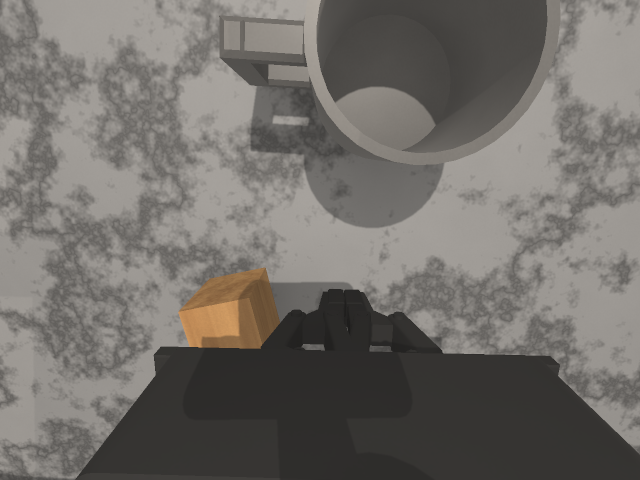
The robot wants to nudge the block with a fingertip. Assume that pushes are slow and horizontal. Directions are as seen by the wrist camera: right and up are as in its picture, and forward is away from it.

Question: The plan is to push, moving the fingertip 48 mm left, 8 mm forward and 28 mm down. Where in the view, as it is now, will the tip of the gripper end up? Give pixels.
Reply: (250, 351)

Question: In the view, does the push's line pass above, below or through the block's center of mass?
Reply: Below it

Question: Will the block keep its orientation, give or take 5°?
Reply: No

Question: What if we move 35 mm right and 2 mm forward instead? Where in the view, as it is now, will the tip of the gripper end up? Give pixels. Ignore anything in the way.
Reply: (411, 300)
